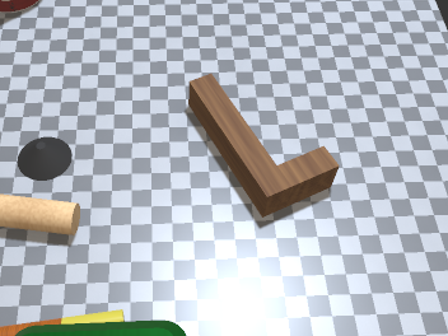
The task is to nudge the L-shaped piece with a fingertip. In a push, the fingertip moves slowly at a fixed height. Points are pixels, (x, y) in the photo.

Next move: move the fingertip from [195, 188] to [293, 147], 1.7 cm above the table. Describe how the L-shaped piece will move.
It slides, and turns counterclockwise by about 35° (seen from above).
